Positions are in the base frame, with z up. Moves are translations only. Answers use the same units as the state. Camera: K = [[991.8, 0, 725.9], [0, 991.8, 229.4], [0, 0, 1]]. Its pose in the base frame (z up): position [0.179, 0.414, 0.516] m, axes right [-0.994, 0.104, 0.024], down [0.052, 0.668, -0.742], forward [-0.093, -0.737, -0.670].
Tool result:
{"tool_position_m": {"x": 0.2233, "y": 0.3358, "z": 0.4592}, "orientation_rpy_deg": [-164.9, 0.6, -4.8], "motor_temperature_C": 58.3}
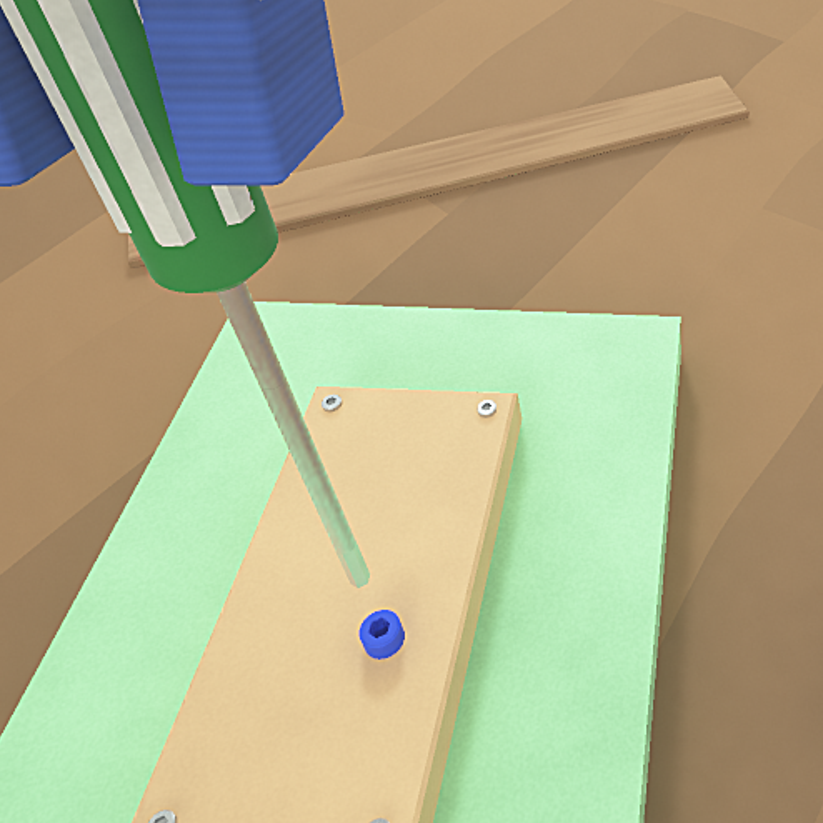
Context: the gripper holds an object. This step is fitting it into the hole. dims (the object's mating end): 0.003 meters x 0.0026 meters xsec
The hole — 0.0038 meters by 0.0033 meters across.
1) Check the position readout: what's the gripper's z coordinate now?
0.4592 m
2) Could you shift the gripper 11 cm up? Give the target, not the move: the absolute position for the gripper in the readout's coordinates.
{"x": 0.2233, "y": 0.3358, "z": 0.5692}
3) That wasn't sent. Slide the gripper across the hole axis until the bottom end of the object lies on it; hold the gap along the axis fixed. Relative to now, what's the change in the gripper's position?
{"x": 0.0042, "y": -0.0070, "z": 0.0000}
